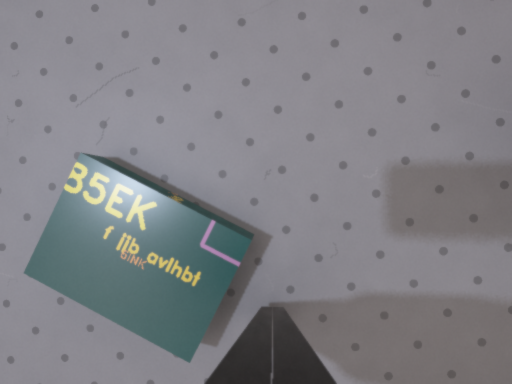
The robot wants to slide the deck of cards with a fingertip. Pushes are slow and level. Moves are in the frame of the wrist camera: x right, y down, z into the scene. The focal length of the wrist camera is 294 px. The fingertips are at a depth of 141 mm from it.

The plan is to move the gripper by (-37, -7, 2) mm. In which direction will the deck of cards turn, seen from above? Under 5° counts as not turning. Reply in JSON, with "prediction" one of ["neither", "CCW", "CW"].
{"prediction": "CW"}
